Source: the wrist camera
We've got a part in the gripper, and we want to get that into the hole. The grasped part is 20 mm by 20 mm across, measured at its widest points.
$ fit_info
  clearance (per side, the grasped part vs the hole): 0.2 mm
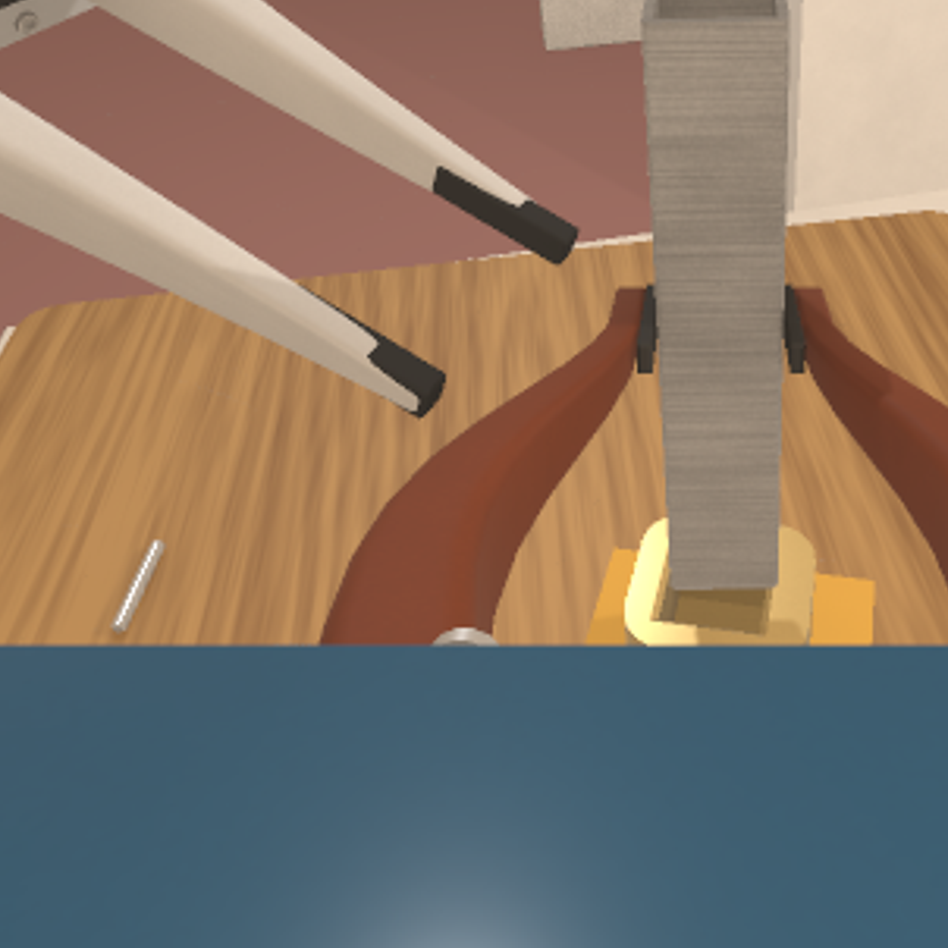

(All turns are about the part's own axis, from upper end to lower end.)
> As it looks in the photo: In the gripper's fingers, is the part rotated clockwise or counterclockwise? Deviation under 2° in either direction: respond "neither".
neither
